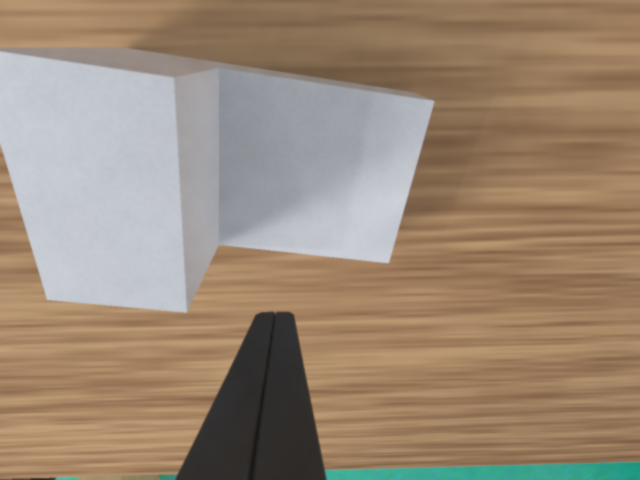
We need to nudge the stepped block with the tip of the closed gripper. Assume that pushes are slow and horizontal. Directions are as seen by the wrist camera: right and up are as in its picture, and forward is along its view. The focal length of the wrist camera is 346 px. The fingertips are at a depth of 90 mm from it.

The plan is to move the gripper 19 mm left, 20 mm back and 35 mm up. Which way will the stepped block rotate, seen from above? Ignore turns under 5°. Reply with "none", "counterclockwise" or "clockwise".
clockwise

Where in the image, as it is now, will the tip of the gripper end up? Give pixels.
(167, 167)

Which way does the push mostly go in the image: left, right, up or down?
up

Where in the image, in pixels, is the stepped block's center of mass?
(226, 167)

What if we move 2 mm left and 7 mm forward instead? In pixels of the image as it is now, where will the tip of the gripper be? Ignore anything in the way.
(270, 313)

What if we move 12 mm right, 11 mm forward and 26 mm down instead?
(323, 399)
